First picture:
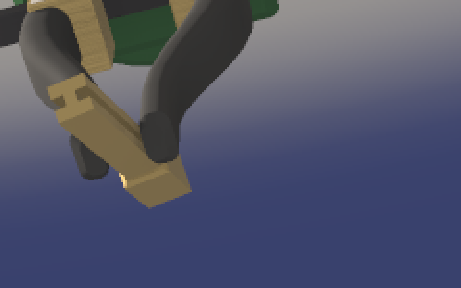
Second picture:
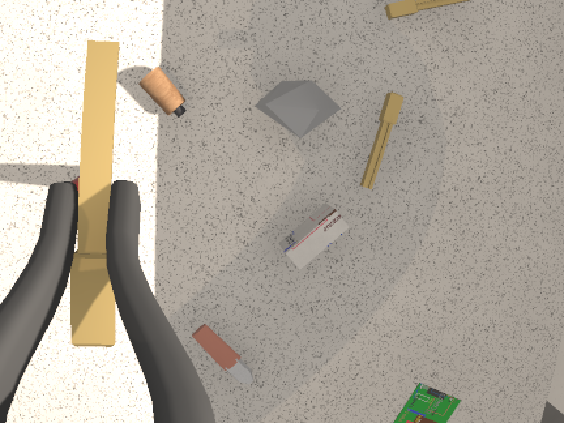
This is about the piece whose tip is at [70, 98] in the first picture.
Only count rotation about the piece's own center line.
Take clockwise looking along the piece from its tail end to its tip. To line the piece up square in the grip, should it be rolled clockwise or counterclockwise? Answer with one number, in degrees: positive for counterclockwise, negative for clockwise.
8
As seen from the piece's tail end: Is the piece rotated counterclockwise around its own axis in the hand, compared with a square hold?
No
